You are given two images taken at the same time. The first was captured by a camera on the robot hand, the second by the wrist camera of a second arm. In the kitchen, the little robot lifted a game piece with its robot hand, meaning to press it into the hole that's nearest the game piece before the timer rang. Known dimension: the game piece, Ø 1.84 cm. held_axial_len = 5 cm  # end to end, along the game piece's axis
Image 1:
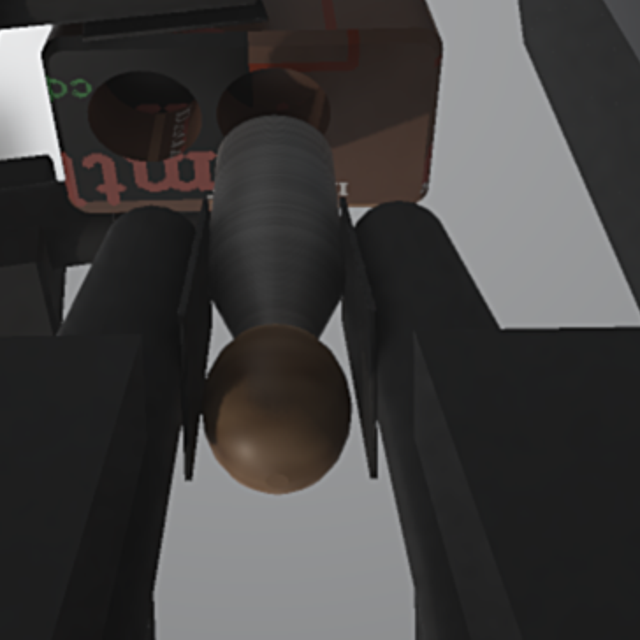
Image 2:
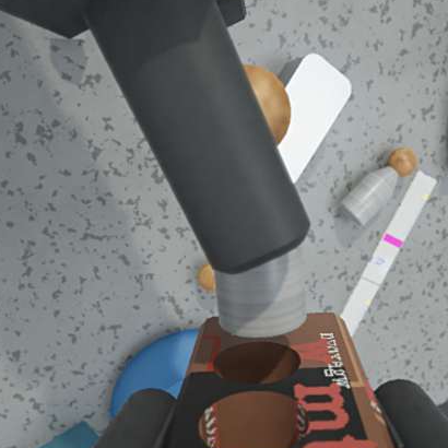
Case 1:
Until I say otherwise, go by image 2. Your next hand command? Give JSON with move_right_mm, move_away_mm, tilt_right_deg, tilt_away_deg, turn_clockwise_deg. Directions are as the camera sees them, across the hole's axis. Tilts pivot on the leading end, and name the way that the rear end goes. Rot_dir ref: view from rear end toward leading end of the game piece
{"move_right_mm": -1.7, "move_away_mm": 0.0, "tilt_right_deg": 2, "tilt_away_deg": 1, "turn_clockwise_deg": 0}
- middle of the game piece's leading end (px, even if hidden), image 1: (274, 161)
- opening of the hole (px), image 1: (273, 115)
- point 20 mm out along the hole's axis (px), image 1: (275, 200)
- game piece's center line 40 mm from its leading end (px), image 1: (276, 392)
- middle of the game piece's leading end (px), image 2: (263, 320)
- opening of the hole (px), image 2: (256, 361)
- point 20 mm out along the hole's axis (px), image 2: (252, 273)
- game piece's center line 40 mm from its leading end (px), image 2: (247, 121)
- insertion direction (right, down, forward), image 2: [0.03, 0.95, 0.30]
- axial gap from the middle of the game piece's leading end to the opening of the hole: 0.96 cm
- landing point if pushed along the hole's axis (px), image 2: (264, 360)
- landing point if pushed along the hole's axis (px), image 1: (273, 123)

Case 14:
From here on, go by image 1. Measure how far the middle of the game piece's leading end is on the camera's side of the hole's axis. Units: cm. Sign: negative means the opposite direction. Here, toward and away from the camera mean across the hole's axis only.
-0.17

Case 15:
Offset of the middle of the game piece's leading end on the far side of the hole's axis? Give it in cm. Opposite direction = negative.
0.17
